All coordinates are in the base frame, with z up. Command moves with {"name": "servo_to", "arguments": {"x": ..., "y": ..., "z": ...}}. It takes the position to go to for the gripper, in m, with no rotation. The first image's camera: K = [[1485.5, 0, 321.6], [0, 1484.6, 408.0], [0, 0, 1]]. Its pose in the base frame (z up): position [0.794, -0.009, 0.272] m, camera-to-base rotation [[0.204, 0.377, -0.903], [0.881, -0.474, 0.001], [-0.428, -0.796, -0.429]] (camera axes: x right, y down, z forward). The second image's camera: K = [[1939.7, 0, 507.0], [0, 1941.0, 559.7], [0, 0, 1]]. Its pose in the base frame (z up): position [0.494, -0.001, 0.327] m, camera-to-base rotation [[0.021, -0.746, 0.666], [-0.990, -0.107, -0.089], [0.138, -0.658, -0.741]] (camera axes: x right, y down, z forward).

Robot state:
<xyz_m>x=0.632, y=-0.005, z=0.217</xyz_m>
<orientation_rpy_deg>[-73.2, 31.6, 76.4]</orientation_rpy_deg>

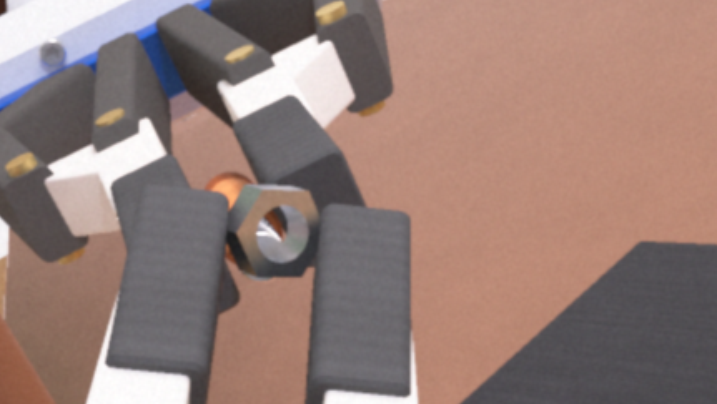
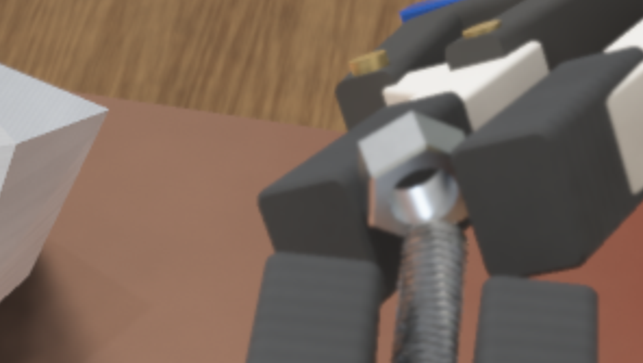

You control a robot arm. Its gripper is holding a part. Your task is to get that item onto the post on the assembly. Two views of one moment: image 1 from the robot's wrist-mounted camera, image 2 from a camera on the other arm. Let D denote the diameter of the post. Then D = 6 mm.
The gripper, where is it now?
x=0.632, y=-0.005, z=0.217

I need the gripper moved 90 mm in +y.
{"name": "servo_to", "arguments": {"x": 0.632, "y": 0.085, "z": 0.217}}
